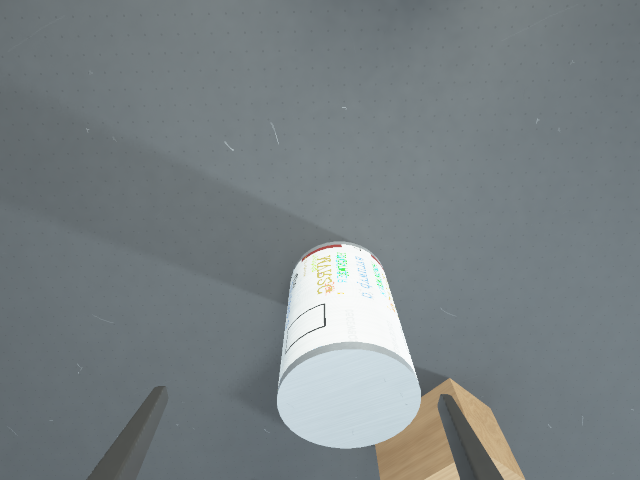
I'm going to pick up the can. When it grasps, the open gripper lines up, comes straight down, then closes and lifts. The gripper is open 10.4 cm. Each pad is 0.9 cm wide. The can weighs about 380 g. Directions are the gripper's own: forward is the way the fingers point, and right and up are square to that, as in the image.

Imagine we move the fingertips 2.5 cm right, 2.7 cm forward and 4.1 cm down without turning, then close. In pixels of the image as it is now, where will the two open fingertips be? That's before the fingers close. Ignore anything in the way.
(249, 406) and (455, 412)

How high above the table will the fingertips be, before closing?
11.4 cm

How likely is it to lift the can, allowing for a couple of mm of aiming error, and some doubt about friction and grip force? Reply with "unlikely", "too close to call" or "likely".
unlikely

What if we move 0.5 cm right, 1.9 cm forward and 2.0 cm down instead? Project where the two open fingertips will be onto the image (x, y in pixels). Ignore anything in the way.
(199, 389) and (428, 395)

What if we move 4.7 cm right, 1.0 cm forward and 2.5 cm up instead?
(293, 327) and (565, 335)

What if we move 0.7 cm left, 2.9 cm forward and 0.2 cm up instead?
(174, 333) and (404, 340)

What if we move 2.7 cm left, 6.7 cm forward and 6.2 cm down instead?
(178, 370) and (344, 375)

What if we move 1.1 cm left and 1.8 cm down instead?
(146, 422) and (403, 428)

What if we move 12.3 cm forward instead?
(234, 243) and (385, 248)

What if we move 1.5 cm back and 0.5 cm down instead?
(153, 436) and (448, 443)

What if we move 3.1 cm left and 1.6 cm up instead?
(74, 358) and (364, 366)
